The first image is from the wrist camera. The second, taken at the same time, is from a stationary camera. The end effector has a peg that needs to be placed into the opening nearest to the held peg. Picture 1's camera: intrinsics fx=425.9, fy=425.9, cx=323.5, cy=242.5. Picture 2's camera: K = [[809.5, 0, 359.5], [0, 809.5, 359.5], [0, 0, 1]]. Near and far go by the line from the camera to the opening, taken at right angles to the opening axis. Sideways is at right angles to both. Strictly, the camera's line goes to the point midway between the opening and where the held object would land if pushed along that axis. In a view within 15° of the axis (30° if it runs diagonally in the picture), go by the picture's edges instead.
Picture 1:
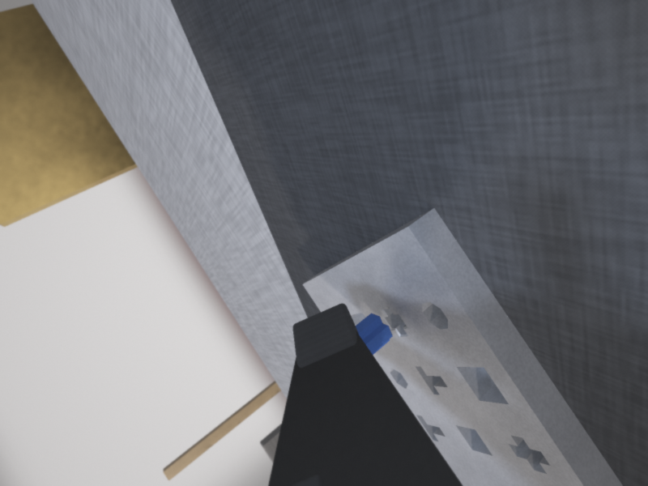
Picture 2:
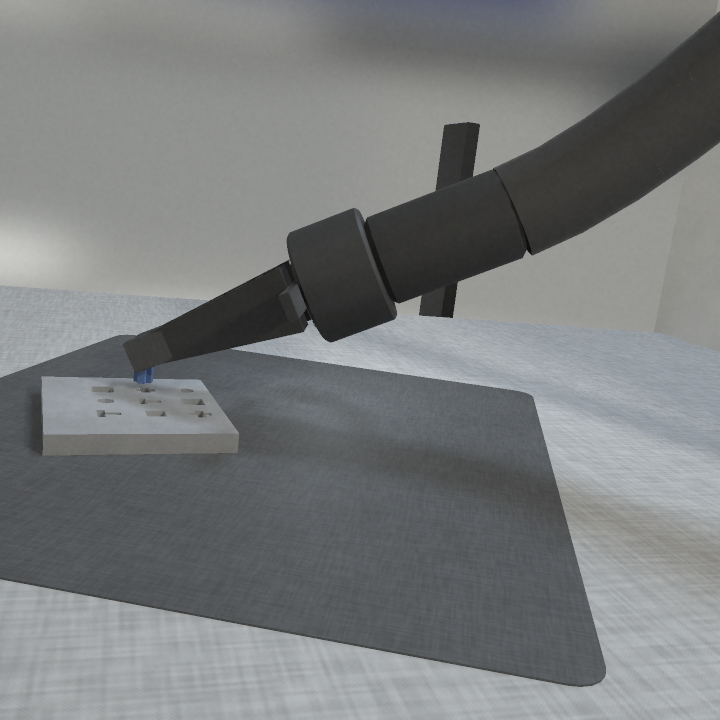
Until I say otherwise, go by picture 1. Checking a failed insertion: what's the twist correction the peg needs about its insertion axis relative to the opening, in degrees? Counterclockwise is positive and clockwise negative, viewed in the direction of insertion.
24°
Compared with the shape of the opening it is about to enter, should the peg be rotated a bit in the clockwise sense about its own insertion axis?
No
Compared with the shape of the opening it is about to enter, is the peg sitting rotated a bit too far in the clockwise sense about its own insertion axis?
Yes
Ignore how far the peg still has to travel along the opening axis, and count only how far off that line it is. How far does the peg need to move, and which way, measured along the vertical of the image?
1.8 mm toward the bottom
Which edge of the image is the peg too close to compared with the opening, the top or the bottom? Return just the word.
top
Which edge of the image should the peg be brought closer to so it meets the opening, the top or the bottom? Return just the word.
bottom
